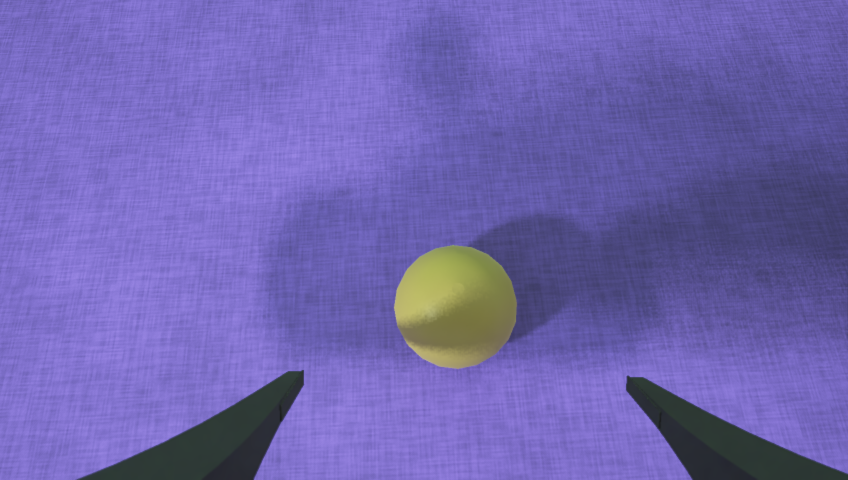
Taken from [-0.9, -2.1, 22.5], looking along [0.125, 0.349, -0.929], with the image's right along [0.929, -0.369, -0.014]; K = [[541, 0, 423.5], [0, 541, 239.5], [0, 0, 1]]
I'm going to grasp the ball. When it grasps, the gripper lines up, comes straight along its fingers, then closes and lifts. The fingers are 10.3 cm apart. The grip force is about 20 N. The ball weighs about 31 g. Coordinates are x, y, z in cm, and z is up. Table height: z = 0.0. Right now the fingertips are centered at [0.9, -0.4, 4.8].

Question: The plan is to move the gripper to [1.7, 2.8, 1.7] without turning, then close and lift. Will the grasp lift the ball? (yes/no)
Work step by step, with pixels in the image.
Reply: Open fingertips: [316, 304] and [577, 308]
Their height above the table: 1.7 cm
Way in: clear.
The fingers overlap it by 2.9 cm from their tips.
Width at the pads: 4.6 cm
Once gripped, the pads press on it head-on.
Weight: about 31 g
Center of mass: [455, 306]
The pads can hold that.
Answer: yes
